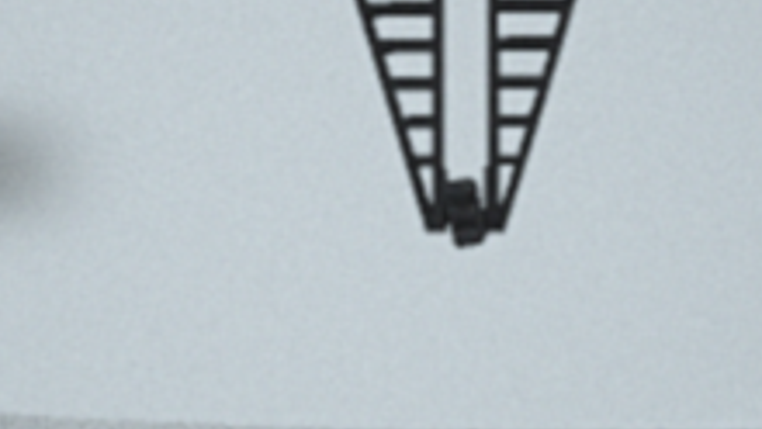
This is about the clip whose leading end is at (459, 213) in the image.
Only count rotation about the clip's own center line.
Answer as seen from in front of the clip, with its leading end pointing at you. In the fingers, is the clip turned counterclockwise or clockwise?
counterclockwise
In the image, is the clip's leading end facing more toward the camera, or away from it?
toward
